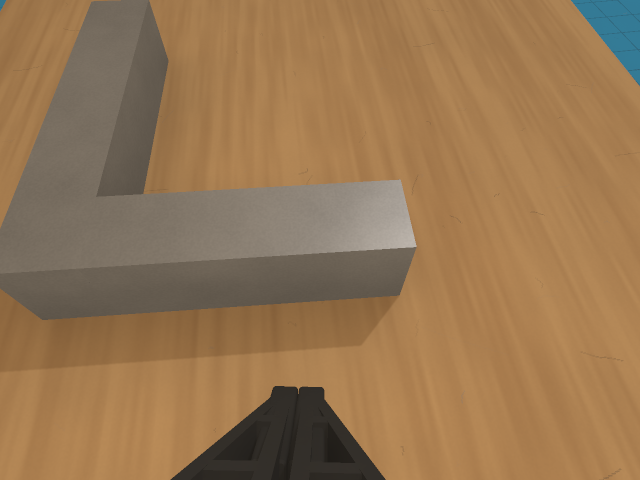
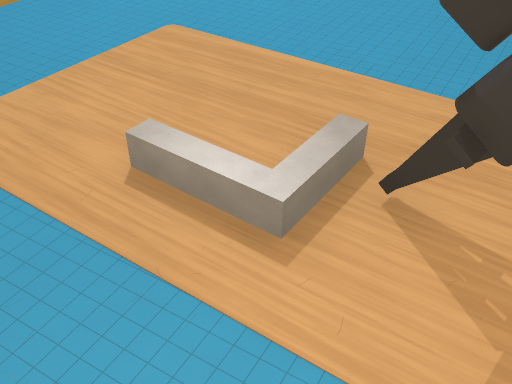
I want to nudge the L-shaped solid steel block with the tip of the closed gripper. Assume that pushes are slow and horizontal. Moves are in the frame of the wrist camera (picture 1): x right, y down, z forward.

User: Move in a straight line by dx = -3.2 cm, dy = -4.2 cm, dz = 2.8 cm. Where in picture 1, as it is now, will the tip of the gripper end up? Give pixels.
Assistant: [209, 253]

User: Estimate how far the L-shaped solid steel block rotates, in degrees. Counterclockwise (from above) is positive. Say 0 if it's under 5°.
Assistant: 0
